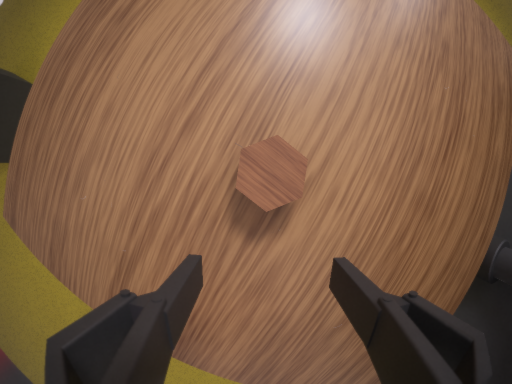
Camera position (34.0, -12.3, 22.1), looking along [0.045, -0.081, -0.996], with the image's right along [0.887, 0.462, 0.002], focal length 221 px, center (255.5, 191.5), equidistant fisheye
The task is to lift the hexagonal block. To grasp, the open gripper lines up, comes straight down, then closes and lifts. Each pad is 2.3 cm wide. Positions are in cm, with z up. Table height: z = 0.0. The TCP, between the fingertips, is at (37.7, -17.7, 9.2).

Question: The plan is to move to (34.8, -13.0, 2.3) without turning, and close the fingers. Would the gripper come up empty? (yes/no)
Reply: no
